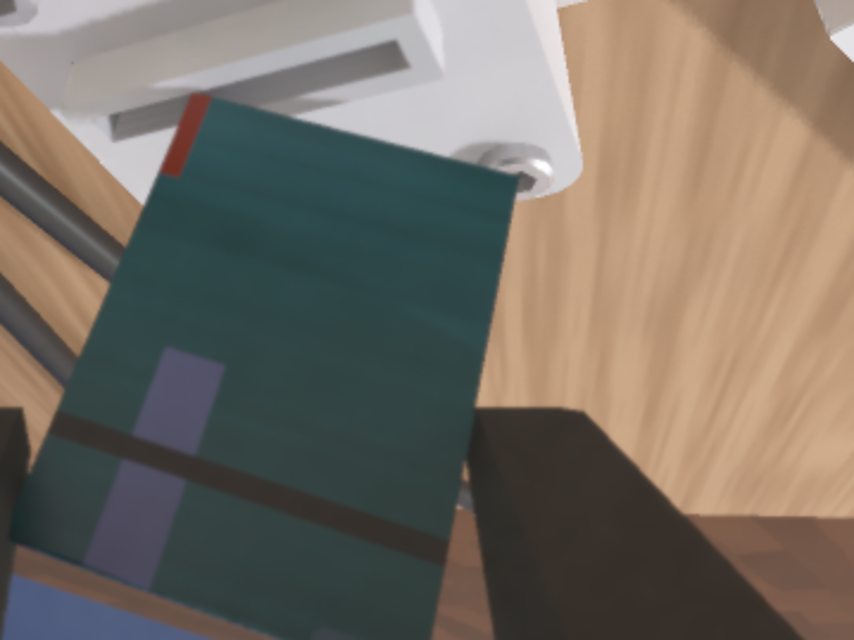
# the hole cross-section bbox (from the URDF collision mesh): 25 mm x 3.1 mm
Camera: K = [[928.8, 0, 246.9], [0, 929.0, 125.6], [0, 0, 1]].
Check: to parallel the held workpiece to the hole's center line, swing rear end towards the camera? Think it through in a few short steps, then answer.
If it were straight, the held workpiece would be seen about 52° from end-on
It's seen about 58° from end-on
Its rear end leans 58 - 52 = 6° away from the camera, so its leading end points towards the camera
Answer: Yes
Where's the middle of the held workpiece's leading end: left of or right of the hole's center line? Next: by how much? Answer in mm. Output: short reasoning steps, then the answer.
Leading end at [350, 138], hole at [242, 95]
Gap along the axis ≈ 2.9 mm
Pushed straight in, it lands at [350, 107]
Its miss has a component of 109.2 px right
Scale that way ≈ 13.49 px/mm
Offset = 109.2 / 13.49 = 8.1 mm
Answer: Right, 8.1 mm
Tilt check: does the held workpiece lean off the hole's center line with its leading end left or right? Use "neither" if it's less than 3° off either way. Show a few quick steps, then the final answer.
Leading end at [350, 138]
30 mm back along its center line: [215, 573]
If it were straight, that would be at [340, 590]
The difference has a component of 124.5 px left
At about 18.53 px/mm, that's 124.5 / 18.53 = 6.7 mm
Its rear end leans asin(6.7 / 30) = 13° that way, so its leading end points right
Answer: Right
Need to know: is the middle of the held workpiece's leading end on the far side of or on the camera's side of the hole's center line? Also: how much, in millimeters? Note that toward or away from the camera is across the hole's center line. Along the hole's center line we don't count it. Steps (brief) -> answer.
Leading end at [350, 138], hole at [242, 95]
Gap along the axis ≈ 2.9 mm
Pushed straight in, it lands at [350, 107]
Its miss has a component of 4.8 px away from the camera
Scale that way ≈ 8.69 px/mm
Offset = 4.8 / 8.69 = 0.6 mm
Answer: Far side, 0.6 mm
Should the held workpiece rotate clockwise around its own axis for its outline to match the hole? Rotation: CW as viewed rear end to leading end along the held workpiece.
No
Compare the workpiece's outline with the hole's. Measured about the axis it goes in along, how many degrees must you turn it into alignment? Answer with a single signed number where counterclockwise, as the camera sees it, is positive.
+26 degrees
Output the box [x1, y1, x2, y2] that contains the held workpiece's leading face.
[193, 90, 520, 188]
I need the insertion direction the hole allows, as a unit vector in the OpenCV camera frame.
[0.09, -0.78, 0.62]
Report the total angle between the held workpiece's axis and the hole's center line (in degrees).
14°
